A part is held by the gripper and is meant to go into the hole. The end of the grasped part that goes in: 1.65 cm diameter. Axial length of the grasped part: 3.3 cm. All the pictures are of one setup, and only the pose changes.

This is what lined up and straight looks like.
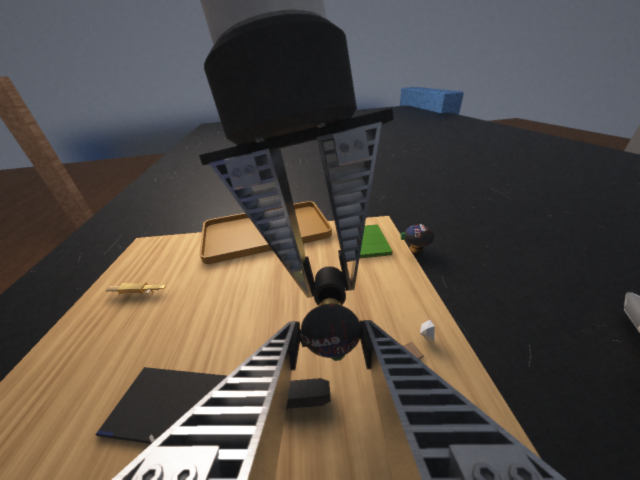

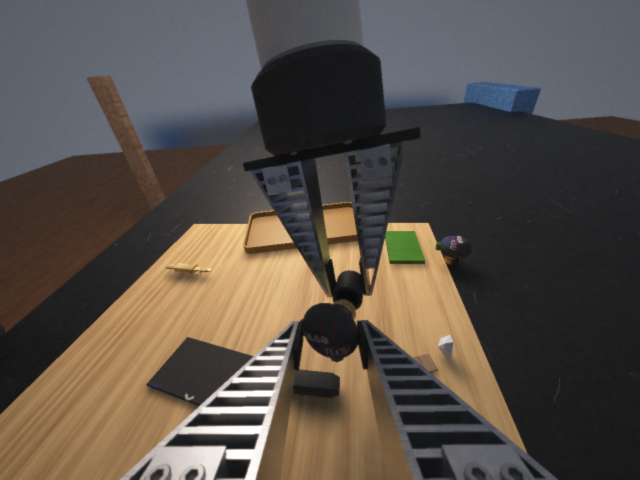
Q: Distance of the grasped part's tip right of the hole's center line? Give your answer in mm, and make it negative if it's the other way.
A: +0.3
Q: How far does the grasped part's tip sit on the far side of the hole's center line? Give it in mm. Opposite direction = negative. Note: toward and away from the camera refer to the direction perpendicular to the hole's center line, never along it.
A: -10.1
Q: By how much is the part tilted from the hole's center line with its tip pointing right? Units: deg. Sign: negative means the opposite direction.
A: +17
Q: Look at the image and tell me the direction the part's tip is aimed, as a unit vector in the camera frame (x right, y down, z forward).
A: [0.49, -0.41, 0.77]

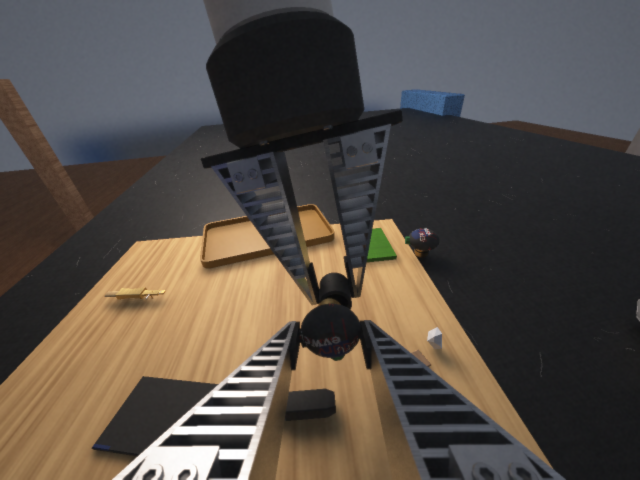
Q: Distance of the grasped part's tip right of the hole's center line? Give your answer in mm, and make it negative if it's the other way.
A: -4.1
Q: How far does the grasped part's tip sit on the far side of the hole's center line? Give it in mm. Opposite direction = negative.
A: -1.0
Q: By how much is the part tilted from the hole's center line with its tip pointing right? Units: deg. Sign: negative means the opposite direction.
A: -2
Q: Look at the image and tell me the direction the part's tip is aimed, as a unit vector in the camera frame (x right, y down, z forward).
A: [-0.02, -0.42, 0.91]

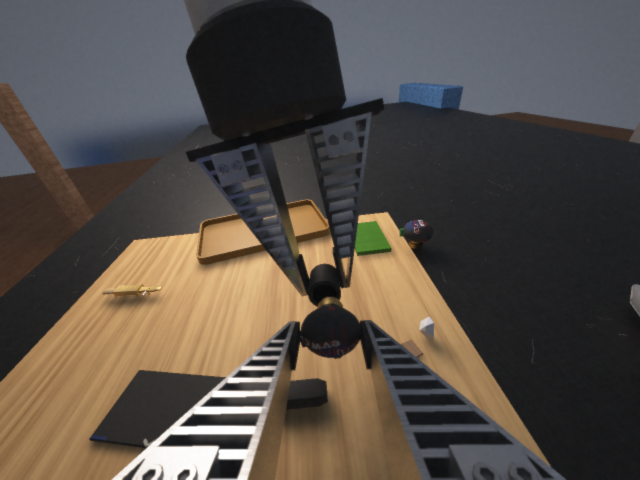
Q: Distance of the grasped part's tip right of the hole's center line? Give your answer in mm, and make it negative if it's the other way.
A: +3.6
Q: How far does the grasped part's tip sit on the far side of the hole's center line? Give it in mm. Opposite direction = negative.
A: +1.8
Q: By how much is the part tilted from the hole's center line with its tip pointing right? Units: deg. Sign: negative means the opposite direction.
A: 0
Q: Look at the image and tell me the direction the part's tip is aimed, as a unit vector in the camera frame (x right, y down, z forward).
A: [0.01, -0.53, 0.85]

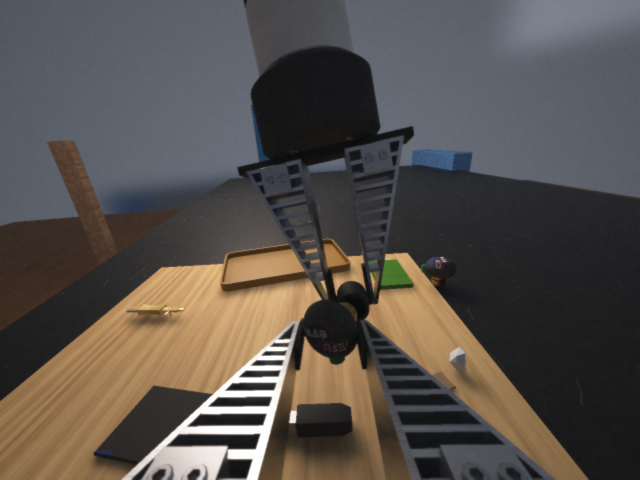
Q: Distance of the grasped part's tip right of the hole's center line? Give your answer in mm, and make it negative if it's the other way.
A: -3.5
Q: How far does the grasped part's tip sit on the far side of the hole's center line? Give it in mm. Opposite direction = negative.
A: -0.7
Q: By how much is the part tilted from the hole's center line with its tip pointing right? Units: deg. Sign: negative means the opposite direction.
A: +30
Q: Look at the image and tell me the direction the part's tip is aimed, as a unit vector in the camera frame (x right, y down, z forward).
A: [0.55, -0.24, 0.80]

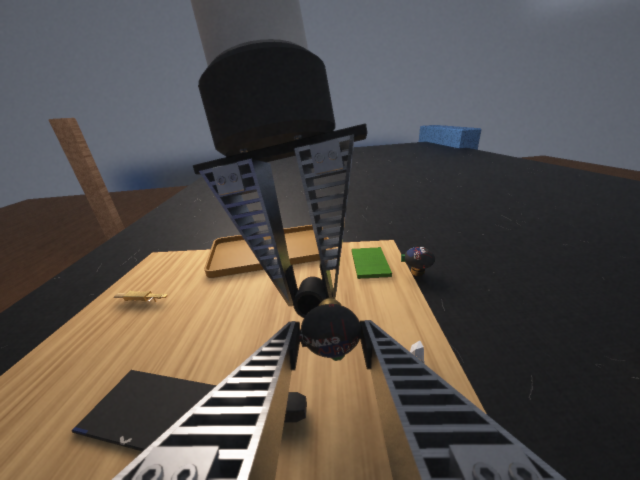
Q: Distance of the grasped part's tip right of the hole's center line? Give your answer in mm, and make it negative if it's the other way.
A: +14.0
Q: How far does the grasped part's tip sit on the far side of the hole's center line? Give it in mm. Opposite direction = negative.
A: -6.8
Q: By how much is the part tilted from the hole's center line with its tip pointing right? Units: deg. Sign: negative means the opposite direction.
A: -6
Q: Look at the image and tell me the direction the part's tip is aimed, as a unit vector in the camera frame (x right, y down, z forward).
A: [0.01, -0.43, 0.90]

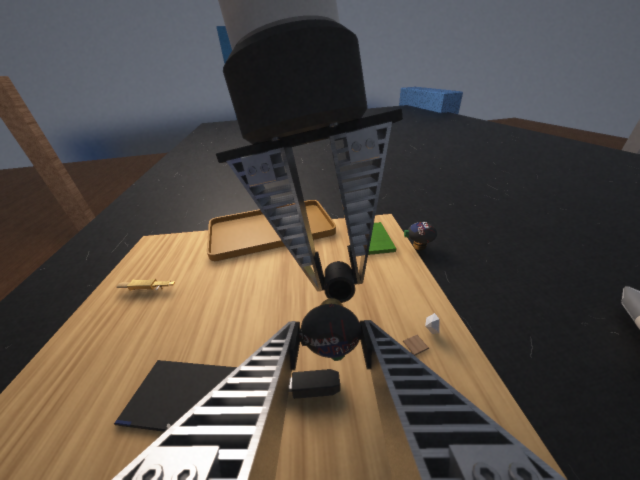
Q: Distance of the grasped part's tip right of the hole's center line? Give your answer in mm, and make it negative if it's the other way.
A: -6.3
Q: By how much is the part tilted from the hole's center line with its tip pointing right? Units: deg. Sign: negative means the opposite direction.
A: +3
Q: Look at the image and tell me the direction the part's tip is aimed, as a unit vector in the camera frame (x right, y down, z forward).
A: [0.06, -0.43, 0.90]

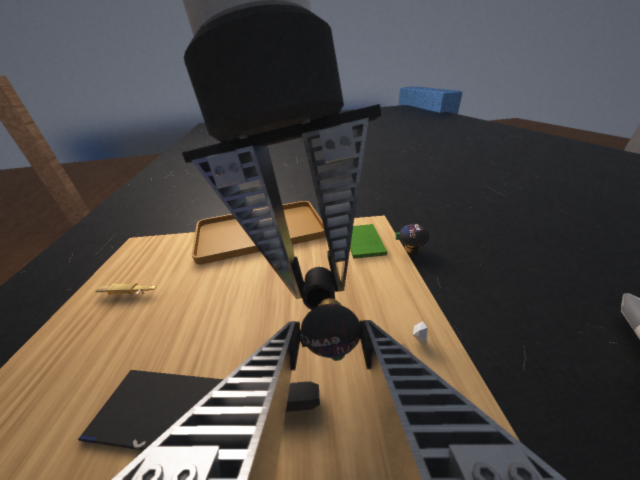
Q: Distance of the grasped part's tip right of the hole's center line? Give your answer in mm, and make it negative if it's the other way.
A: +7.7
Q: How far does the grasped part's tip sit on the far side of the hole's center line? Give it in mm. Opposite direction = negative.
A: +1.9
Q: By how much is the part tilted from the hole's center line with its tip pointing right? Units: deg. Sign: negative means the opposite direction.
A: 0
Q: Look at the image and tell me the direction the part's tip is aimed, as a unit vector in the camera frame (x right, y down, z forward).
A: [0.01, -0.43, 0.90]
